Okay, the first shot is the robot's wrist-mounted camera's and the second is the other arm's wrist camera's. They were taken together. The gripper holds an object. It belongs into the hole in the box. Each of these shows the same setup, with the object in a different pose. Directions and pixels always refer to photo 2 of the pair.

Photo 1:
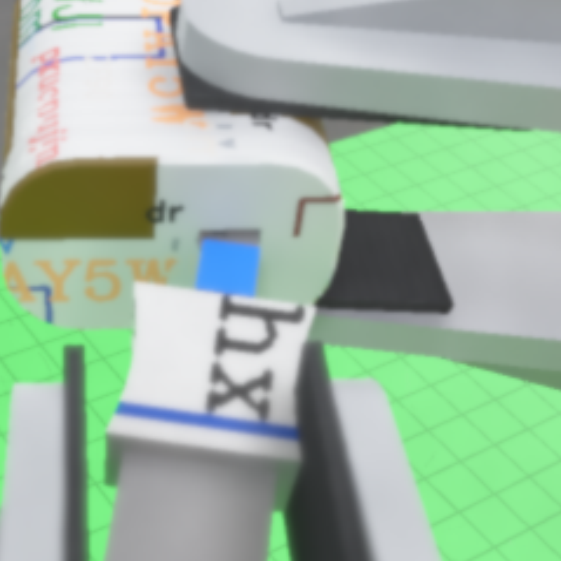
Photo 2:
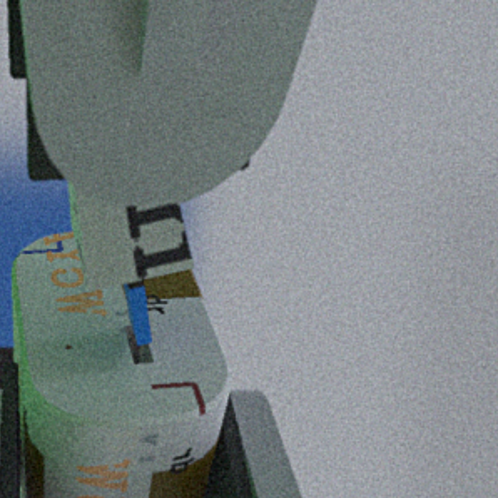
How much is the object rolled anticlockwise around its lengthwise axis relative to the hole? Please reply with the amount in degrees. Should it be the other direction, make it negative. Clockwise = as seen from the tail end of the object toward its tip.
-1
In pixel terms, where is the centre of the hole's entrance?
[138, 344]
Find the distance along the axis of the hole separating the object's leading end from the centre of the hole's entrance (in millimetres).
1.4 mm

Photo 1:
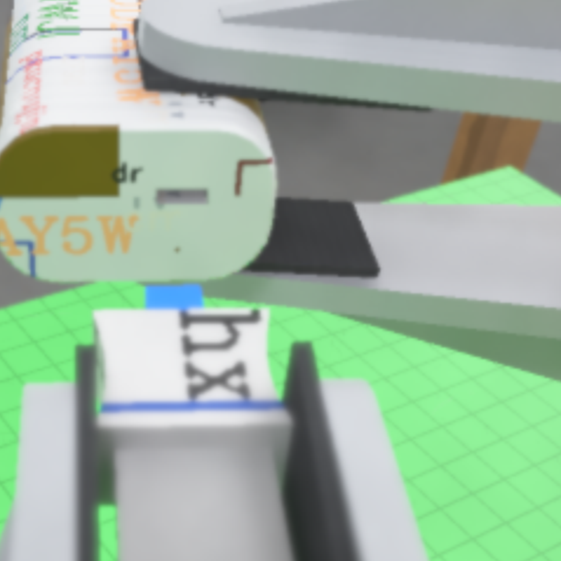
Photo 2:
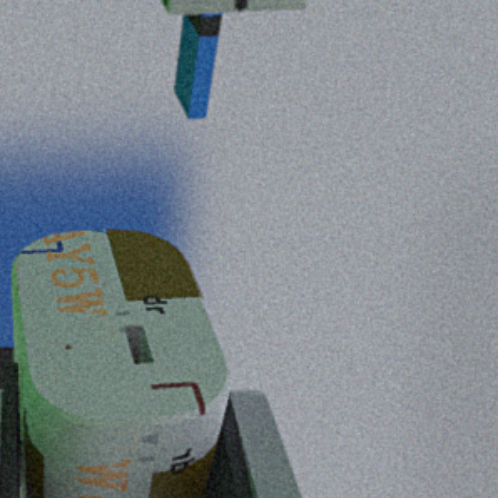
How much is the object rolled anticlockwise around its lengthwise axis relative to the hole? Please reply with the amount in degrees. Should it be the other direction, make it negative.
0
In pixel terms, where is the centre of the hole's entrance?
[138, 344]
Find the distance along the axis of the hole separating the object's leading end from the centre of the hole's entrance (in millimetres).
19.8 mm

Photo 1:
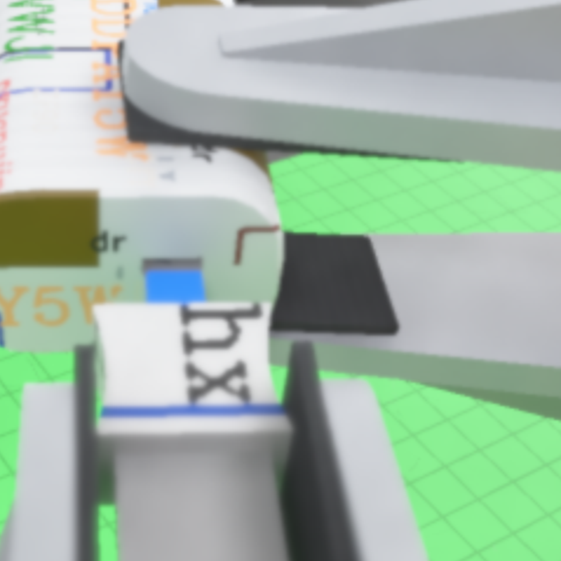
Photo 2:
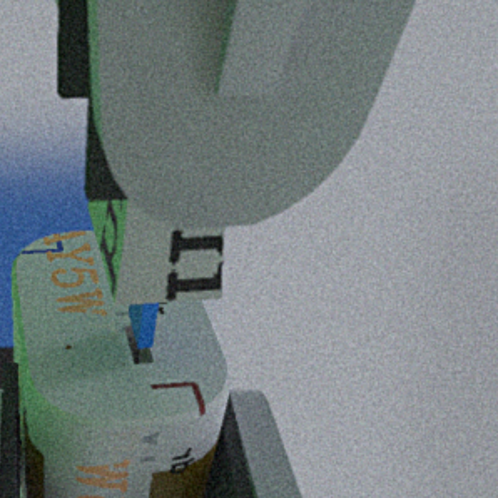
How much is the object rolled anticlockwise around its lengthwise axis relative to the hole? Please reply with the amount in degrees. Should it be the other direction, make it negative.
0
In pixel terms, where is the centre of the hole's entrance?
[138, 344]
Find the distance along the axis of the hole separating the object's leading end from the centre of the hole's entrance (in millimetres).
1.4 mm
